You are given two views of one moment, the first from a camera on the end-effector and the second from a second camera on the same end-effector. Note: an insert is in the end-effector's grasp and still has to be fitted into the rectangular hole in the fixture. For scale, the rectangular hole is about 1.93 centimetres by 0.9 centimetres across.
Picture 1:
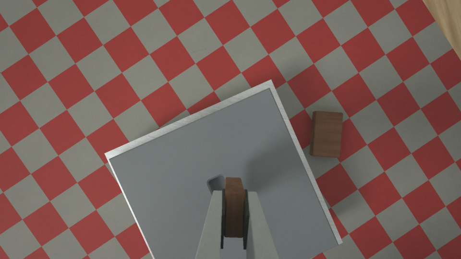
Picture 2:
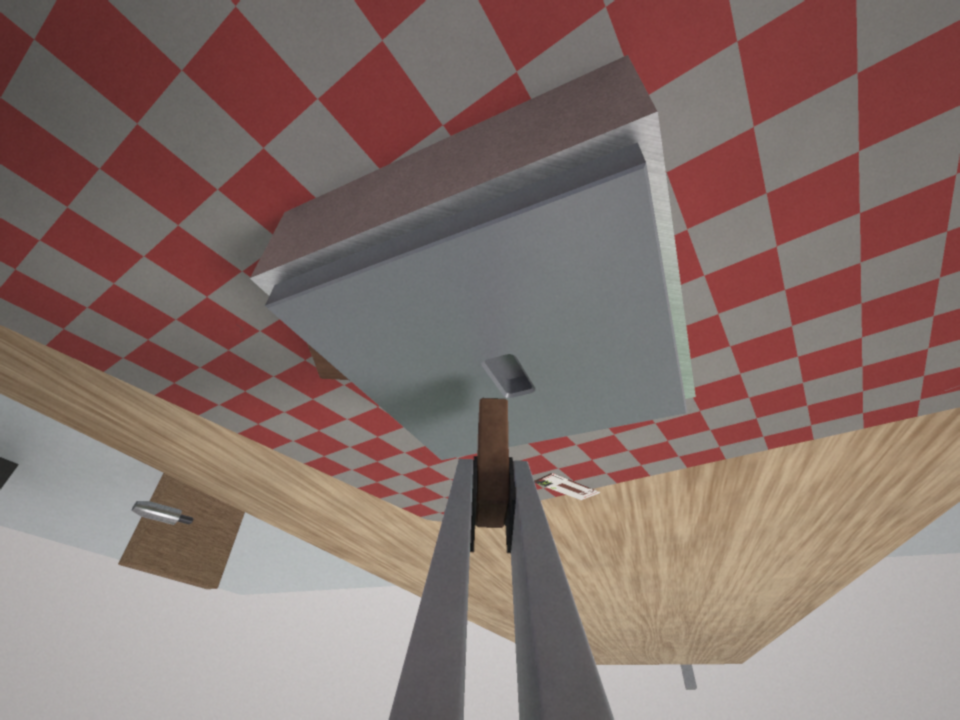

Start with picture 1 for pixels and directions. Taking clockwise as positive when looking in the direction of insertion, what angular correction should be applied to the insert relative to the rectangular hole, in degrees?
-26°
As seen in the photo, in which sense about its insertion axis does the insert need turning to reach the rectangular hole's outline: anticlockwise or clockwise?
anticlockwise
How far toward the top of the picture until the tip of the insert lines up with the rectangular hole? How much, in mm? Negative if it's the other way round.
-2.5
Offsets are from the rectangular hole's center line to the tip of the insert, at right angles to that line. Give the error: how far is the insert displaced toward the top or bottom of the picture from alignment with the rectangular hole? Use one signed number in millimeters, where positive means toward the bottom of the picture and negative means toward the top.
-2.5 mm
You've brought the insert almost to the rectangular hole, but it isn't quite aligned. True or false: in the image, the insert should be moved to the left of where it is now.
True
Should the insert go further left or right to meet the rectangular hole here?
left
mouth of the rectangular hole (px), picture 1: [222, 194]
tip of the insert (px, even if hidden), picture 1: [232, 195]
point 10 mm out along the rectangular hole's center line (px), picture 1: [222, 199]
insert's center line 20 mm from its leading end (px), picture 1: [233, 207]
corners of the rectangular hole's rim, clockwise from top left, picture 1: [207, 181], [222, 174], [237, 207], [222, 213]
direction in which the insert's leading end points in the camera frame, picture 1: [-0.02, -0.02, 1.00]
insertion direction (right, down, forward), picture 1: [-0.02, -0.02, 1.00]
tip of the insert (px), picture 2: [492, 414]
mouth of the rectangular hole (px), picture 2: [509, 377]
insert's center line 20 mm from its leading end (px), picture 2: [491, 478]
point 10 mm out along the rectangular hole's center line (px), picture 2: [510, 405]
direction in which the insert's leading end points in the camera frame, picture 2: [0.02, -0.78, 0.62]
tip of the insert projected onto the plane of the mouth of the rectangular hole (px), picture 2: [492, 382]
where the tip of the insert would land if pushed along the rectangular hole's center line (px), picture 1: [231, 189]
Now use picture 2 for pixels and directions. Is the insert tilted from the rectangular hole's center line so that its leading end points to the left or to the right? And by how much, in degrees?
0 degrees
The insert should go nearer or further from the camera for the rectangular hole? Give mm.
Nearer, 2.4 mm.
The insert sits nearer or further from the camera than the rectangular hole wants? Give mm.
Further, 2.4 mm.
